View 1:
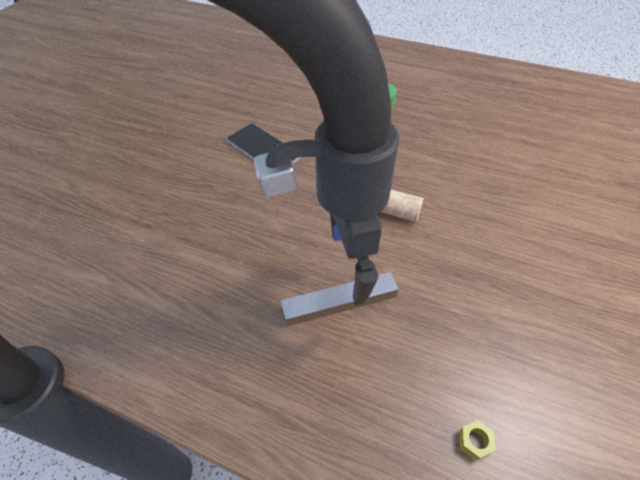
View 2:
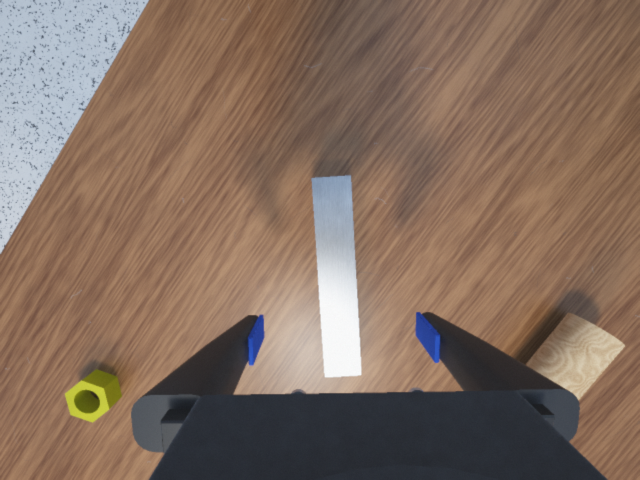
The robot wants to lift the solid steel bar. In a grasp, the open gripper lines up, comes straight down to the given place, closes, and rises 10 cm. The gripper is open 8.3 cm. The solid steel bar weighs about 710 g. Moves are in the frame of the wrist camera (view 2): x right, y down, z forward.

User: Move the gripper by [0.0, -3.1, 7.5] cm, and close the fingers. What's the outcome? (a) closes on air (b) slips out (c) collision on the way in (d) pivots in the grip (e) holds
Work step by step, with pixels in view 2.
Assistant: Open fingertips: [281, 260] and [386, 258]
Their height above the table: 0.6 cm
Way in: clear.
The fingers overlap it by 1.5 cm from their tips.
Width at the pads: 2.8 cm
Once gripped, the pads press on it head-on.
Weight: about 710 g
Center of mass: [336, 277], 1.4 cm horizontally from the middle of where it's gripped
The pads can hold that.
Answer: e
